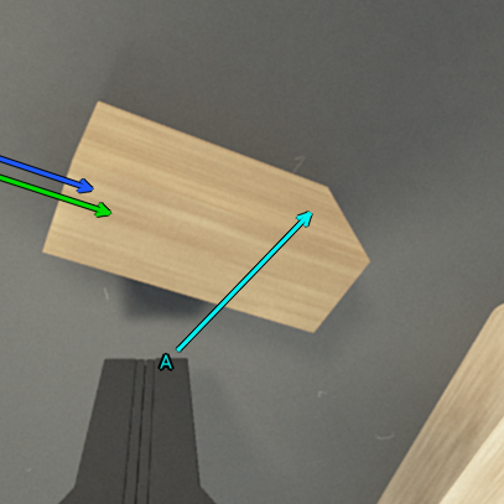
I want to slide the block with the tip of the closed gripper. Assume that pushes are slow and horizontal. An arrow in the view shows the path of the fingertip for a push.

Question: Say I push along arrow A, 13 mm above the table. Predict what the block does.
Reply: It slides, and turns counterclockwise by about 40° (seen from above).
